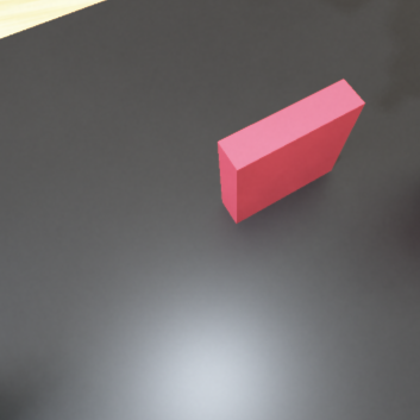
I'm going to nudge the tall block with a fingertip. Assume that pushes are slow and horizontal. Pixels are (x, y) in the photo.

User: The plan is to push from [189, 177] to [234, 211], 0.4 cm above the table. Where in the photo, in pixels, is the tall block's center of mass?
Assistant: [284, 158]

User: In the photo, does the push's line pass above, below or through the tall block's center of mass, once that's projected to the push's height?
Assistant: Below it

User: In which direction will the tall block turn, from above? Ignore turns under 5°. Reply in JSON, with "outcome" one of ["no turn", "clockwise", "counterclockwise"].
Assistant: {"outcome": "counterclockwise"}
